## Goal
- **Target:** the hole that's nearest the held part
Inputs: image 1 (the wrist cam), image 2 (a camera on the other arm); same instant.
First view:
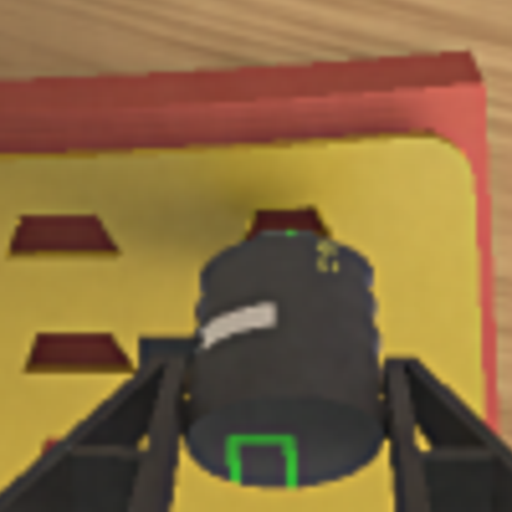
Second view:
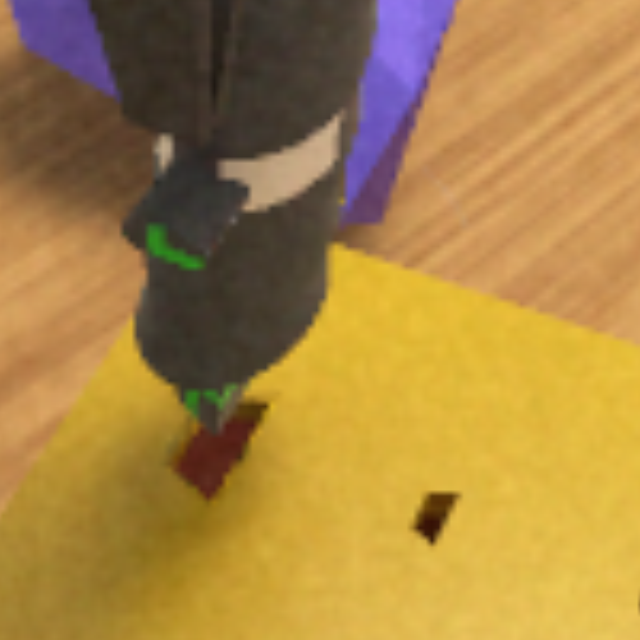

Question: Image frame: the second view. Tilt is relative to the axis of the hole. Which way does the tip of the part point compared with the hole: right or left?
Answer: Left
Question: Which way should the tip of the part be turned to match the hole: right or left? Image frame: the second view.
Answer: Right
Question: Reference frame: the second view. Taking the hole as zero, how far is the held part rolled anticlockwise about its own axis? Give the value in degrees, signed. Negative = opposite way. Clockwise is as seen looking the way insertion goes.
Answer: -2
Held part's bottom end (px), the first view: (286, 242)
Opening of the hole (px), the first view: (286, 226)
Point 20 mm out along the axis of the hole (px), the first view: (285, 290)
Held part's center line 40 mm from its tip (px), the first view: (285, 404)
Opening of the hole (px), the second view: (215, 437)
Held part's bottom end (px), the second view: (219, 391)
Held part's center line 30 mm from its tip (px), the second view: (263, 102)
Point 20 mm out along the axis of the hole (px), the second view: (231, 254)
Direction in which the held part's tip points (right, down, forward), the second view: [-0.13, 0.73, 0.67]
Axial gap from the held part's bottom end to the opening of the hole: 5 mm
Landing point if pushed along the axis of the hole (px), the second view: (215, 436)
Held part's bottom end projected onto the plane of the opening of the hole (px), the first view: (287, 226)
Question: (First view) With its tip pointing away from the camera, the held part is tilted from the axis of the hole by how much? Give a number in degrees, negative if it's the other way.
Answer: -3
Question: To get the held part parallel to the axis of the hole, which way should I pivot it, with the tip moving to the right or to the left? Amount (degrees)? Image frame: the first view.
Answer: 0°
